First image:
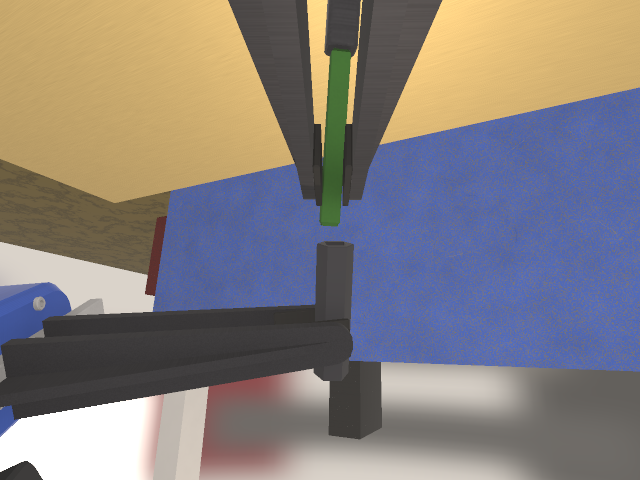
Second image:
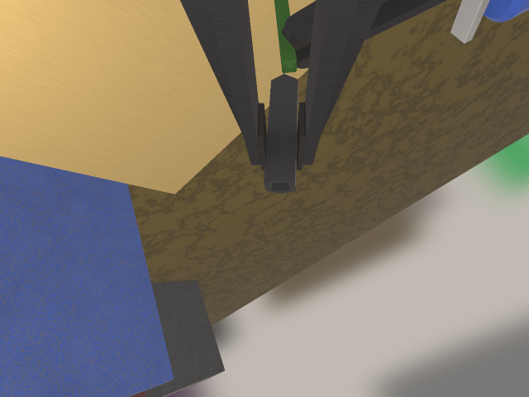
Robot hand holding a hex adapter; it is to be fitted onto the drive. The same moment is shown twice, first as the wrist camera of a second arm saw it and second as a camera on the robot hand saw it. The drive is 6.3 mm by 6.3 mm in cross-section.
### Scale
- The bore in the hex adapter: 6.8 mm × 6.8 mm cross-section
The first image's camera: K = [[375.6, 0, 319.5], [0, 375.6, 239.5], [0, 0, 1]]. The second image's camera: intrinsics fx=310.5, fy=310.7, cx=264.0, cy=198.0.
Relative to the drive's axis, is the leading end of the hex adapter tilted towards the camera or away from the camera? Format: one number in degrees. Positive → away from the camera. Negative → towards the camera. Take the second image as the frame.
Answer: -2

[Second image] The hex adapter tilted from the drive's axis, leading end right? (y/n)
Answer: yes

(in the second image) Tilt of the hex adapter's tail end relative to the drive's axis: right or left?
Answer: left

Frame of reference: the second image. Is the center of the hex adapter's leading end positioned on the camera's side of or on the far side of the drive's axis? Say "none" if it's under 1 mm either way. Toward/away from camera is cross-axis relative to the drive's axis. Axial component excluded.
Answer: far side

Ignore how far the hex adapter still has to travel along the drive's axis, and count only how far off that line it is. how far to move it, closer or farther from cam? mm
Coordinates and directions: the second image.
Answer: closer, 2.8 mm
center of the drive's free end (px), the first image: (329, 226)
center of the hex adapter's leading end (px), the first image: (335, 243)
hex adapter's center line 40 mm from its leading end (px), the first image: (331, 351)
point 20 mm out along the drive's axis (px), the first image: (325, 284)
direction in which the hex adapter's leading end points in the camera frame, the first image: [0.03, -0.98, -0.17]
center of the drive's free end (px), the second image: (289, 68)
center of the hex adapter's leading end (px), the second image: (284, 84)
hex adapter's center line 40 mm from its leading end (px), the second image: (280, 166)
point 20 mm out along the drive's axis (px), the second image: (293, 103)
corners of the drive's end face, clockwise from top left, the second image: (283, 64), (295, 62), (295, 72), (283, 74)
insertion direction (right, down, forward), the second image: [-0.05, -0.89, 0.45]
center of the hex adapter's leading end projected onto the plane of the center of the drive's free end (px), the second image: (283, 74)
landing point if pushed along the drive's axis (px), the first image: (336, 226)
